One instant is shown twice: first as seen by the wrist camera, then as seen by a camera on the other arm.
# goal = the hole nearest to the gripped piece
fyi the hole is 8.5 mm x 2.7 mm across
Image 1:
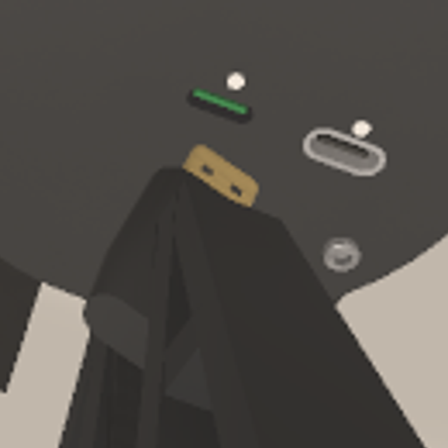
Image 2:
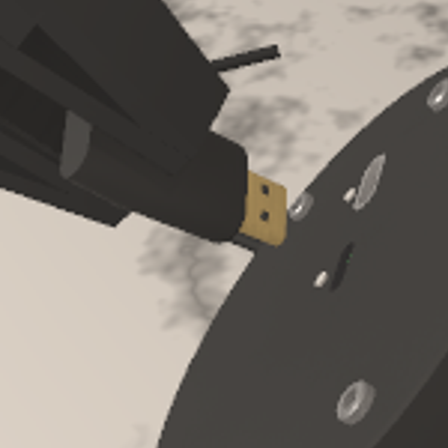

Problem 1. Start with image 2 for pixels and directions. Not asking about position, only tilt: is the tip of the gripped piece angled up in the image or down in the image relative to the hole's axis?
Up
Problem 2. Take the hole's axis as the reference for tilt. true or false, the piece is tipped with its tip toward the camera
false
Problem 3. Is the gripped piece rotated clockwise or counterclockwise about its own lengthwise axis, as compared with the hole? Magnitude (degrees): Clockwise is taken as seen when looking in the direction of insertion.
Clockwise, 3°
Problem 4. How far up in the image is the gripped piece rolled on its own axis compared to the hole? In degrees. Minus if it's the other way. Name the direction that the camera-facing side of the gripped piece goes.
-3
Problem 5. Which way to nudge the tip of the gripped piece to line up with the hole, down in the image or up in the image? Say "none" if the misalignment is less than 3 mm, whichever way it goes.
none
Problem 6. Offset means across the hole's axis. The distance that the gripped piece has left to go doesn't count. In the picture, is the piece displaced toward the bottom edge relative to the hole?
No
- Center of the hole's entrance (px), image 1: (220, 106)
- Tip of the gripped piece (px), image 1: (225, 169)
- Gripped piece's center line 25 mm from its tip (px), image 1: (141, 336)
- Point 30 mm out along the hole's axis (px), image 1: (233, 311)
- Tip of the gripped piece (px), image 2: (281, 216)
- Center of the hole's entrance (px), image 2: (341, 266)
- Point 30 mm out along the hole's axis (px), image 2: (129, 118)
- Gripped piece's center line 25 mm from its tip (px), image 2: (82, 130)
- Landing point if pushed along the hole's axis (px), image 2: (345, 262)
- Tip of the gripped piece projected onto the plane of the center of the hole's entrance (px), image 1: (221, 111)
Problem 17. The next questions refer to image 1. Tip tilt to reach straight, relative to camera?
5° toward the camera.
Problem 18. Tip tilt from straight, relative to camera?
5° away from the camera.
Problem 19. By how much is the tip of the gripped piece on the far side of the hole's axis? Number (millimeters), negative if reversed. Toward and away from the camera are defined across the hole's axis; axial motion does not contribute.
+0.8
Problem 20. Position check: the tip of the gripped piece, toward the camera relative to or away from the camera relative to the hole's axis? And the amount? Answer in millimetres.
Away, 0.8 mm
